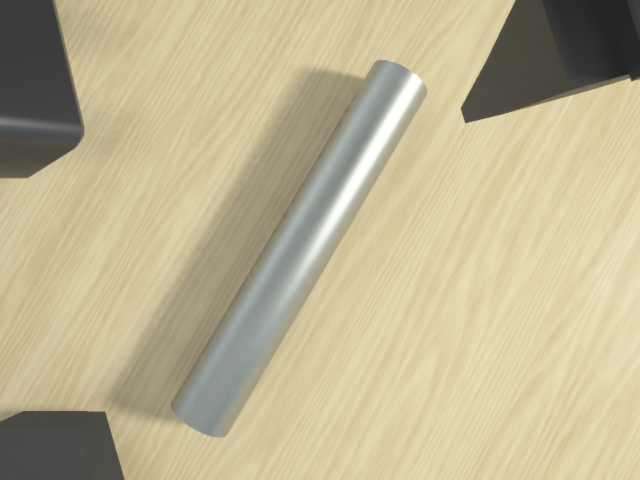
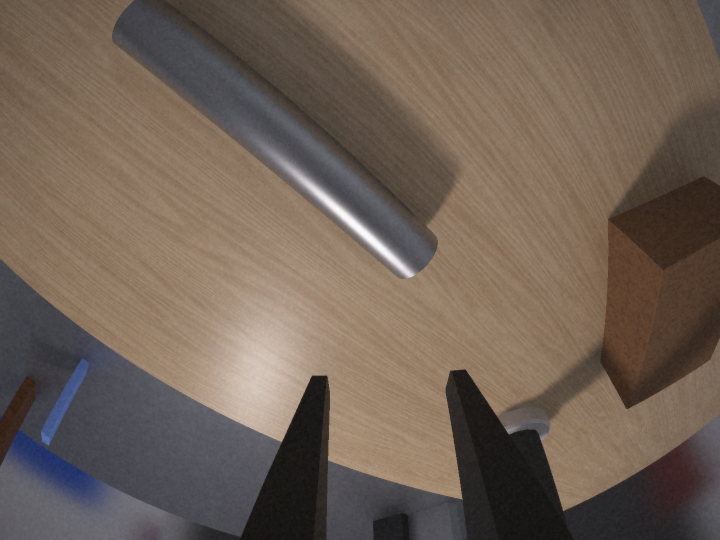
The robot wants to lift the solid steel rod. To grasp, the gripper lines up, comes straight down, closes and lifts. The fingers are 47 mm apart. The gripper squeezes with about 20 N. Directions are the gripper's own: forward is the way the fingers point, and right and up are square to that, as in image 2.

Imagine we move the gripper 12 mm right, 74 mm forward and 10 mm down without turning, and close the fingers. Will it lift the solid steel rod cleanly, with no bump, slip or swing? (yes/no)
no

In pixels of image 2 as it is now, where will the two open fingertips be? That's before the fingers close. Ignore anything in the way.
(358, 289) and (439, 286)
